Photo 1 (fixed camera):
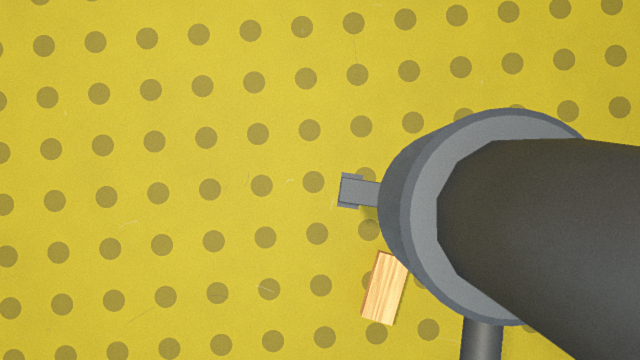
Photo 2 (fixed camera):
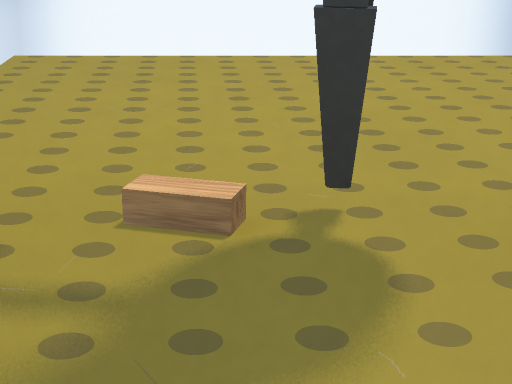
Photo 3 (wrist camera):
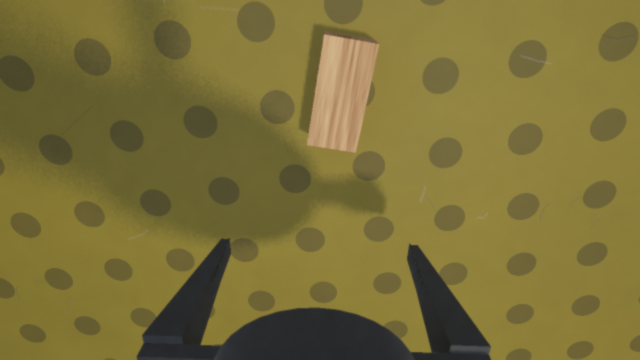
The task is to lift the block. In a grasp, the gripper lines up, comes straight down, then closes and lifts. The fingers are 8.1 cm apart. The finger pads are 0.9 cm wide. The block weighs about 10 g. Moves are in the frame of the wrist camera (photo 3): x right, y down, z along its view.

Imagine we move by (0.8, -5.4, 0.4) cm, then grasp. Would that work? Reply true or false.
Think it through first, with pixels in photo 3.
Open fingertips: (249, 128) and (423, 133)
Their height above the table: 0.7 cm
Way in: clear.
The fingers overlap it by 0.9 cm from their tips.
Width at the pads: 2.3 cm
Once gripped, the pads press on it about 5° from head-on.
Weight: about 10 g
Center of mass: (340, 93), 1.8 cm horizontally from the middle of where it's gripped
The pads can hold that.
Answer: true
